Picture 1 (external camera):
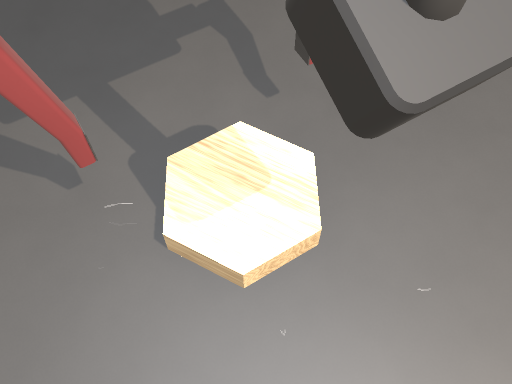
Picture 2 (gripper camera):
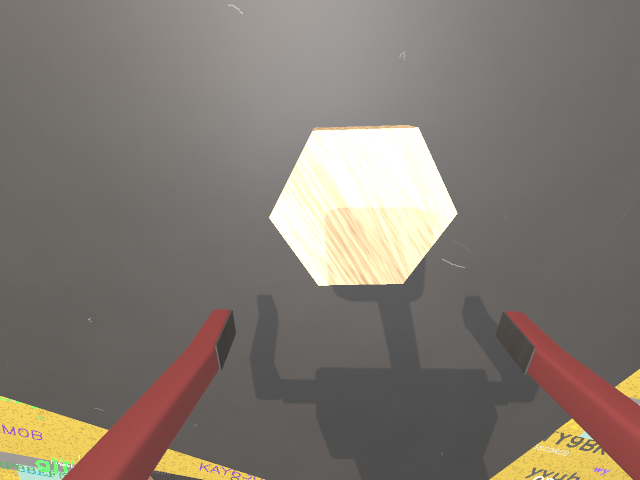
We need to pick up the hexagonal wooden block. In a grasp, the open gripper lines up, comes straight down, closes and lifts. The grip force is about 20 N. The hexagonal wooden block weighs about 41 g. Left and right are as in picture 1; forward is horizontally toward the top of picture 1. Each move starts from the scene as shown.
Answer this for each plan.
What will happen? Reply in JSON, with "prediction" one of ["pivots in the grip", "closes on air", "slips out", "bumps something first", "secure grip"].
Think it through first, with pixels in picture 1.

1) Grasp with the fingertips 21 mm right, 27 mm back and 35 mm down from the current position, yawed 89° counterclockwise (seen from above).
Open fingertips: [202, 117] and [307, 285]
Their height above the table: 11 mm
Way in: clear.
The fingers overlap it by 6 mm from their tips.
Width at the pads: 69 mm
Once gripped, the pads press on it head-on.
Weight: about 41 g
Center of mass: [241, 200], 4 mm horizontally from the middle of where it's gripped
The pads can hold that.
Answer: {"prediction": "secure grip"}

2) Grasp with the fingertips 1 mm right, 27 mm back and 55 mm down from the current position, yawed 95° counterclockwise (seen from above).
Open fingertips: [160, 146] and [272, 294]
Their height above the table: -10 mm
Way in: a finger hits the table at [283, 281].
Answer: {"prediction": "bumps something first"}
